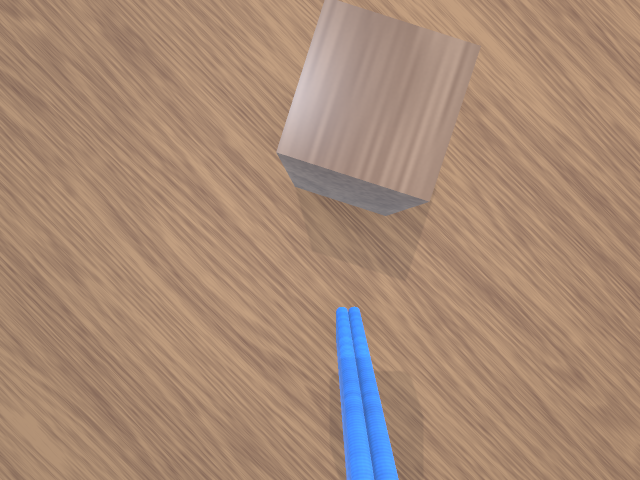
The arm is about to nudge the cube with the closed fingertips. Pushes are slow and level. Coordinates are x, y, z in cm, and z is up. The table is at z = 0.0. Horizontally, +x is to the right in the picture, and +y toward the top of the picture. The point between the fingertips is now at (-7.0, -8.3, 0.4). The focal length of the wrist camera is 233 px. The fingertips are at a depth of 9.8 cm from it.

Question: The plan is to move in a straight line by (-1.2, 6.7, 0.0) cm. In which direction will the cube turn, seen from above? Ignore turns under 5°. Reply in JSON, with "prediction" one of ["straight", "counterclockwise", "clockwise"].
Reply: {"prediction": "clockwise"}

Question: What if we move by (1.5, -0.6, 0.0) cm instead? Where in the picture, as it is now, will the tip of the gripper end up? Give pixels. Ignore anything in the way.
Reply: (383, 336)

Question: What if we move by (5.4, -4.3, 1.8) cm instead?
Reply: (510, 468)

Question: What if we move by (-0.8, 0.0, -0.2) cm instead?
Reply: (327, 320)
